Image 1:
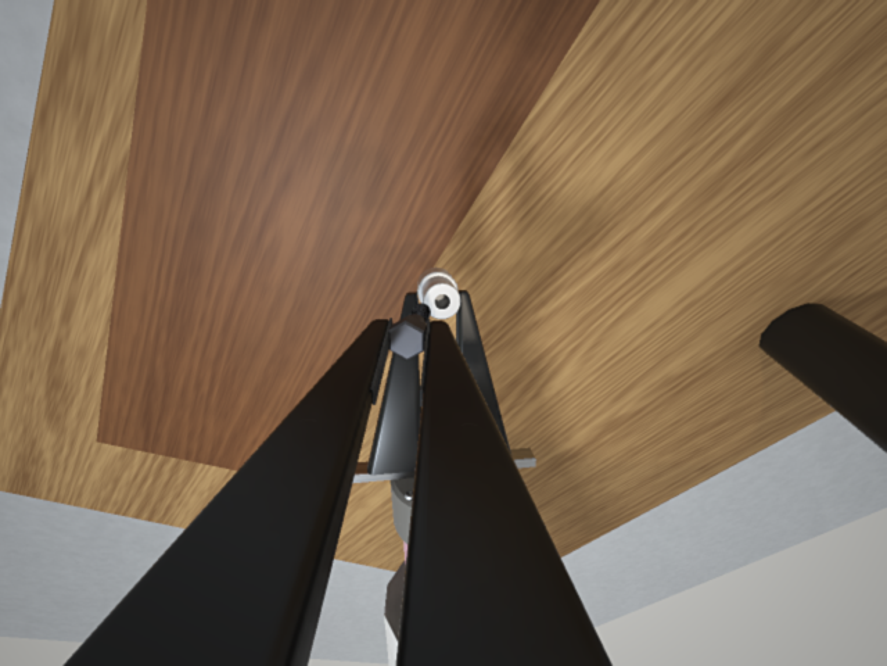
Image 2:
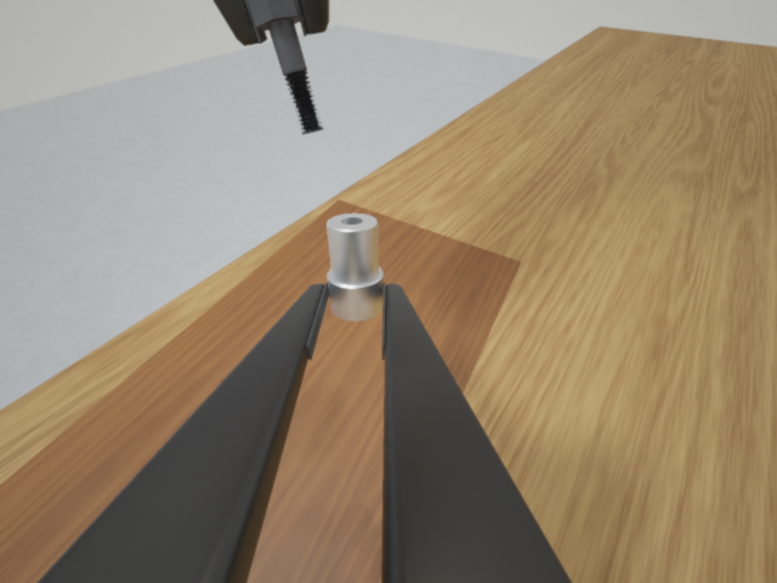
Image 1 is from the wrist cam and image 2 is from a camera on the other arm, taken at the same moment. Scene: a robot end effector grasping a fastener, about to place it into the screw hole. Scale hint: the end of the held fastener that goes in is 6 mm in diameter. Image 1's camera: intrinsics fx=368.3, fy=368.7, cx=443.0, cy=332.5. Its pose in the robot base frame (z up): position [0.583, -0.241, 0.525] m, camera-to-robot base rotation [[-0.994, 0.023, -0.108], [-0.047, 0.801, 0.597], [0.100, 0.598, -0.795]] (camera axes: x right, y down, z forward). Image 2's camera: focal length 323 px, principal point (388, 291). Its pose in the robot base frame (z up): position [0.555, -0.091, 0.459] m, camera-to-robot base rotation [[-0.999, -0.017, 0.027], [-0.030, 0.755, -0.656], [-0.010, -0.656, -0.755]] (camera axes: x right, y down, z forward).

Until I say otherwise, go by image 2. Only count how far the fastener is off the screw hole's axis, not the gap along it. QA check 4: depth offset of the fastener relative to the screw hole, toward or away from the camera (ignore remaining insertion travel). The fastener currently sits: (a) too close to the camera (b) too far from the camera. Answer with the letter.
b
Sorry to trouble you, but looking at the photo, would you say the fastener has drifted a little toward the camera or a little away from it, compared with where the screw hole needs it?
away
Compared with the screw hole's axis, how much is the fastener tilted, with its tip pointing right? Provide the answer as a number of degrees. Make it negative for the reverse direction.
+12
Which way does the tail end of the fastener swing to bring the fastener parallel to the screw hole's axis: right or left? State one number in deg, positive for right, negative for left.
+12
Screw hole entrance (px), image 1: (442, 301)
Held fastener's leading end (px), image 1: (422, 311)
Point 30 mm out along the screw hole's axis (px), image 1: (452, 326)
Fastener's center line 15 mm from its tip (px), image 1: (414, 326)
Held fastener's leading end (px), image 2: (312, 132)
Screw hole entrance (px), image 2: (352, 221)
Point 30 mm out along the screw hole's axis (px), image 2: (344, 96)
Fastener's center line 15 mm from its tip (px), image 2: (291, 60)
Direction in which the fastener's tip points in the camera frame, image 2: [0.20, 0.83, 0.51]
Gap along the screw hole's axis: 22.3 mm
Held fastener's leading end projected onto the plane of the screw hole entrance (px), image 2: (322, 217)
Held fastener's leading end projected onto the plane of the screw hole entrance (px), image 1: (419, 295)
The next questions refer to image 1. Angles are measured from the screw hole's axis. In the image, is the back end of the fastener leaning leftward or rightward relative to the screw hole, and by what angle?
Leftward, 12°
